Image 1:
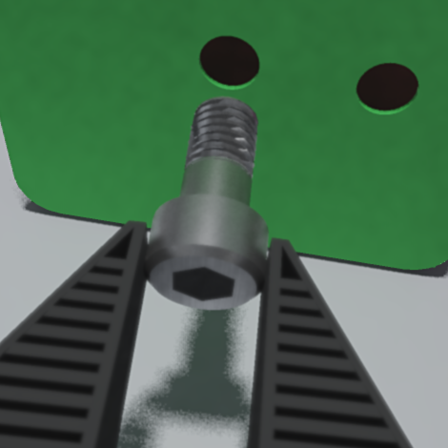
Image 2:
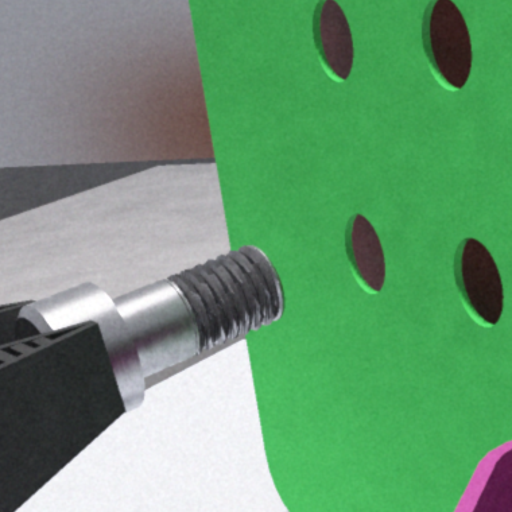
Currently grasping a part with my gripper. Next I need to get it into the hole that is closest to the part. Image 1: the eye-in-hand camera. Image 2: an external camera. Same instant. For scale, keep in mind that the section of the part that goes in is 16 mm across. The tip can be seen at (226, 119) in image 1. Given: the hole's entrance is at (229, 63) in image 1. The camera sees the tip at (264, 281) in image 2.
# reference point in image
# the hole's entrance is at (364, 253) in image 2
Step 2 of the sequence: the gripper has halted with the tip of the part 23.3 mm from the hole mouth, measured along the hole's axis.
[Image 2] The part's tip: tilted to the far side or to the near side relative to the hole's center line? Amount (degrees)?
Far side, 1°
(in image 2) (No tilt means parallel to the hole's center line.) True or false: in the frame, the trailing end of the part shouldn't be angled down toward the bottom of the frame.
True
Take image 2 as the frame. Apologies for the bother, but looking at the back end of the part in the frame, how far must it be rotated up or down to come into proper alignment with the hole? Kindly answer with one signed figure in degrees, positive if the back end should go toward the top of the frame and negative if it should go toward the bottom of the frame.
+7°
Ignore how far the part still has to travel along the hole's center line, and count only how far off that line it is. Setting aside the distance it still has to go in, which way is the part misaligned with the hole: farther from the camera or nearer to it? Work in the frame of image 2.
Nearer
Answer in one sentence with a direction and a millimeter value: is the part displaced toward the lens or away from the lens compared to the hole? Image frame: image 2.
It is displaced 2 mm toward the lens.
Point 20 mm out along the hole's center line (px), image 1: (218, 109)
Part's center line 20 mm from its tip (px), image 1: (217, 183)
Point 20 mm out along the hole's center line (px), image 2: (274, 277)
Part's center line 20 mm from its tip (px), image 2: (172, 319)
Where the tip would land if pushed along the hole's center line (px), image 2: (370, 254)
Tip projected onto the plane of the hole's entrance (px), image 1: (238, 64)
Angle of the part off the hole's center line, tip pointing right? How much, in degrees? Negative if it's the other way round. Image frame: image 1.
-4
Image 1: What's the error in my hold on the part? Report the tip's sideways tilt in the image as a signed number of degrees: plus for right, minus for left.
-4°
